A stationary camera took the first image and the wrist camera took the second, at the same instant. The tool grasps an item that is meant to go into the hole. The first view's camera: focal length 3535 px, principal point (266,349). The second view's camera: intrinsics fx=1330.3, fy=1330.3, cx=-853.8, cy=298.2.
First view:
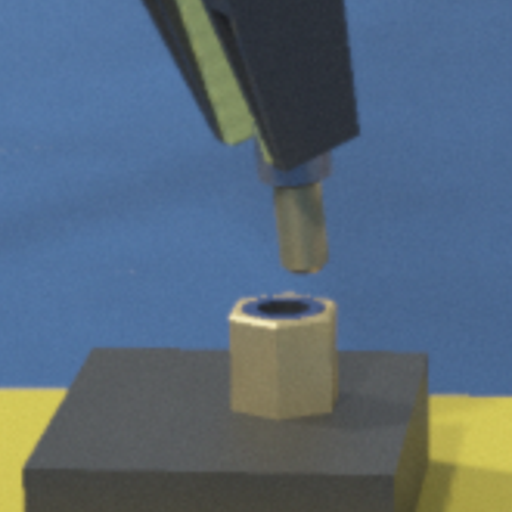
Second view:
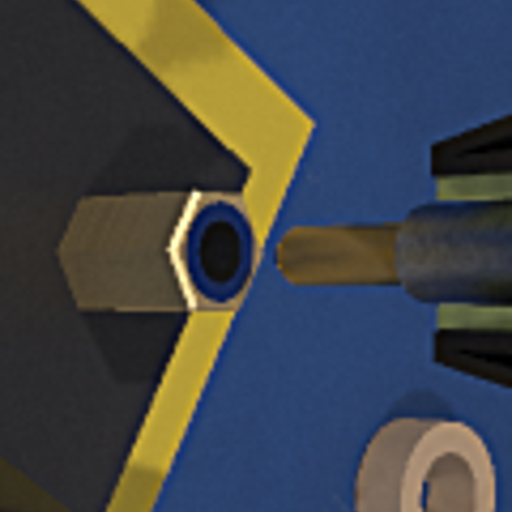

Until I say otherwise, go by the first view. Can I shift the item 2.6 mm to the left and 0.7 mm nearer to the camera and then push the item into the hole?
Not yet. Swing the item's back end 5° to the right and 2° further from the camera, pivoting on its leading end. Then make that move, and guide it straight in.
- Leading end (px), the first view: (305,268)
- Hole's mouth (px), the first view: (283,308)
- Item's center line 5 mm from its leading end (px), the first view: (301,226)
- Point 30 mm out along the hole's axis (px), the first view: (277,44)
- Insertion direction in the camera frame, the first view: [0.02, 0.96, 0.29]
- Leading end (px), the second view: (290,256)
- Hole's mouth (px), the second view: (220,251)
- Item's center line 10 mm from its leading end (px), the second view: (417,253)
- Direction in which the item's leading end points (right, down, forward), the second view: [-0.24, -0.01, 0.97]
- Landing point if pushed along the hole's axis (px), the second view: (239,257)
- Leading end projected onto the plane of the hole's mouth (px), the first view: (306,305)
